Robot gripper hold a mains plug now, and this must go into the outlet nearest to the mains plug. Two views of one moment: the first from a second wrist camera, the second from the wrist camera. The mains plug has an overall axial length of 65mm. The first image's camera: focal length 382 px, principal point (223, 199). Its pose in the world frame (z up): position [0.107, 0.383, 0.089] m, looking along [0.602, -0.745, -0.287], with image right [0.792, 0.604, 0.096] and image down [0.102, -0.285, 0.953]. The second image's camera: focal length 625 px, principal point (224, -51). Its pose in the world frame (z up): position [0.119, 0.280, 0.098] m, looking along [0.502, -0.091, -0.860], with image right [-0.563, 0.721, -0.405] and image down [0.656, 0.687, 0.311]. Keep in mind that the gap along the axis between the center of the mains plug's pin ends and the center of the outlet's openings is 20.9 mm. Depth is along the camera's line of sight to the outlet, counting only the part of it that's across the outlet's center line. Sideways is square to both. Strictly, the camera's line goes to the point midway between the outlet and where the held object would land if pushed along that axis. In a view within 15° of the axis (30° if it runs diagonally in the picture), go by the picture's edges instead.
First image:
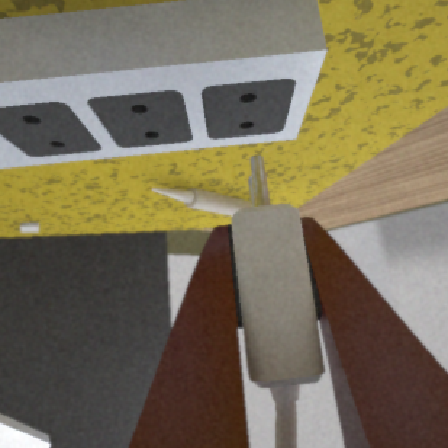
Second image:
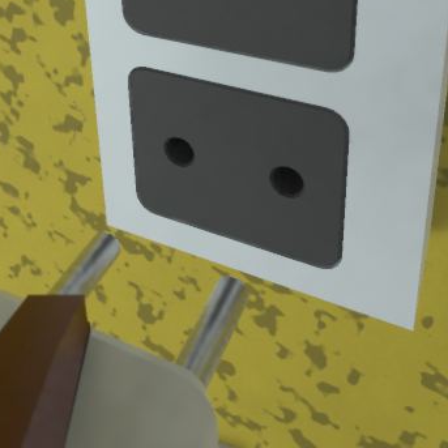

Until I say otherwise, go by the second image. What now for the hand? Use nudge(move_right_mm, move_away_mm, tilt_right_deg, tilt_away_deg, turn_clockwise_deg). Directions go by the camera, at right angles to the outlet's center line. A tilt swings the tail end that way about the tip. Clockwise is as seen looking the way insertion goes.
nudge(-0.1, -0.3, 0, 0, 0)
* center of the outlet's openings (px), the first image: (247, 112)
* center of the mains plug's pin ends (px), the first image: (254, 168)
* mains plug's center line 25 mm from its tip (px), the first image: (264, 241)
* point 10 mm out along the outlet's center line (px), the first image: (250, 138)
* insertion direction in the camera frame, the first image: [-0.10, -0.95, 0.29]
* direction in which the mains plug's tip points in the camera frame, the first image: [-0.10, -0.95, 0.28]
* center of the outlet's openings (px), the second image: (231, 166)
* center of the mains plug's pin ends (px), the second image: (169, 263)
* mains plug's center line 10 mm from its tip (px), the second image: (129, 326)
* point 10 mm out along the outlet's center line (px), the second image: (204, 207)
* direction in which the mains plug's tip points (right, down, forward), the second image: [0.41, -0.32, 0.86]
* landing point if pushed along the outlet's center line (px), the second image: (231, 167)
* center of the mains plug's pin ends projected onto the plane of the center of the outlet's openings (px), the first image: (247, 112)
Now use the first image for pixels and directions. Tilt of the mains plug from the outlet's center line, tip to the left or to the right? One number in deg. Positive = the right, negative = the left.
0
